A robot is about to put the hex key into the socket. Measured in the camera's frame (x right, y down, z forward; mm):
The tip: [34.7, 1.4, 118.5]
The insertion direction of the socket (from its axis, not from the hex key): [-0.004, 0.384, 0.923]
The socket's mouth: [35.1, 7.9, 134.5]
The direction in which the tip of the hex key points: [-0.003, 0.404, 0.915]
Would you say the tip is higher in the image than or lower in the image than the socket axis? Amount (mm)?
0 mm

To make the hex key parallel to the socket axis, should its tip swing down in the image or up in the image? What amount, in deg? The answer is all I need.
Up, 1 deg

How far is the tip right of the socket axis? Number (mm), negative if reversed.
-1
